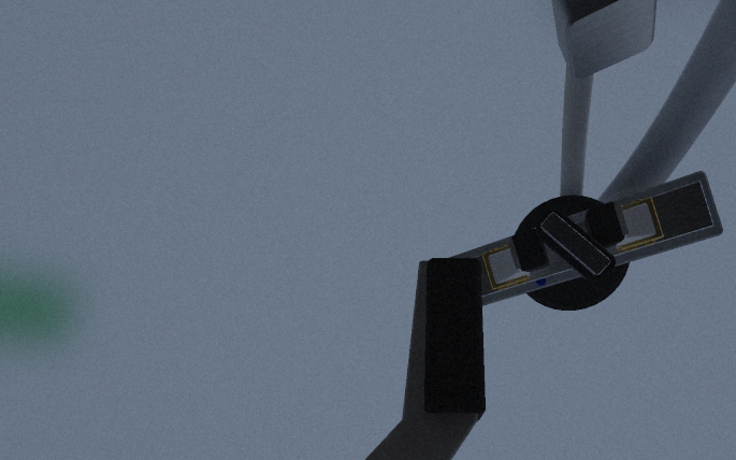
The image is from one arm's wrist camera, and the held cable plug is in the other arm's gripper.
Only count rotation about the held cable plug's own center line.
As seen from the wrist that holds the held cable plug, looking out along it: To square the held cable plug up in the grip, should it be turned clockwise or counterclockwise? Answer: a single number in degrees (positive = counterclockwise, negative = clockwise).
31
